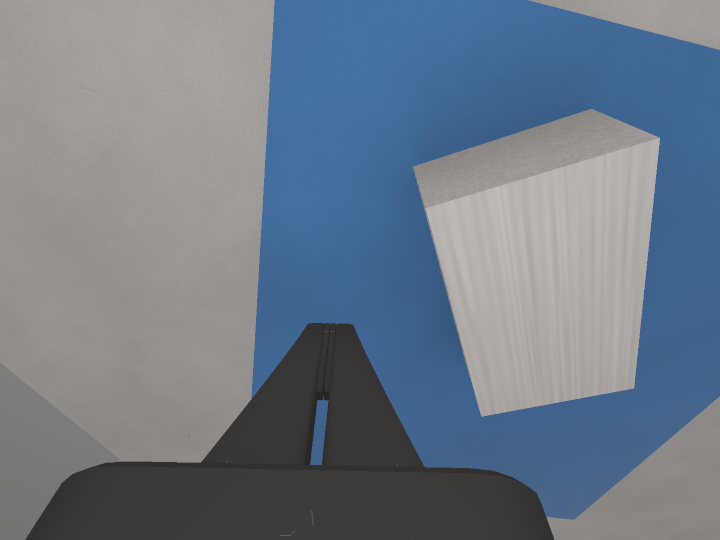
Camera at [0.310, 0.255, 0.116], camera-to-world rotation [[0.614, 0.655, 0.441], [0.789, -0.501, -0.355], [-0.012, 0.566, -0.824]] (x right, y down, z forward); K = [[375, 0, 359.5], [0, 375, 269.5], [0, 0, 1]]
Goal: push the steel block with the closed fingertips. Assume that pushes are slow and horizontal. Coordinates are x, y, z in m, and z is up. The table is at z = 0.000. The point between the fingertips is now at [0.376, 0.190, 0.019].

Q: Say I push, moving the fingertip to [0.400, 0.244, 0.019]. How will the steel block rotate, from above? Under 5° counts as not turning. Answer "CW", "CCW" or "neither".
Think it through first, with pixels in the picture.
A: The push goes from [330, 327] to [504, 296].
In the picture, it goes mostly right.
The center of mass is at [529, 283]. Projected to the push's height, it's at [532, 289].
The push's line passes through the center of mass.
Pushing right, through the center of mass, slides it with almost no turn.
Answer: neither

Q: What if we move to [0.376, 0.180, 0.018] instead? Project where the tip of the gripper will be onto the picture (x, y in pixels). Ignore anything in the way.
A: [311, 337]

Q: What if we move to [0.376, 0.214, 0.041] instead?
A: [391, 343]

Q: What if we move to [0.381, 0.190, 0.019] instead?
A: [340, 334]

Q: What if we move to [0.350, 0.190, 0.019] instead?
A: [278, 281]
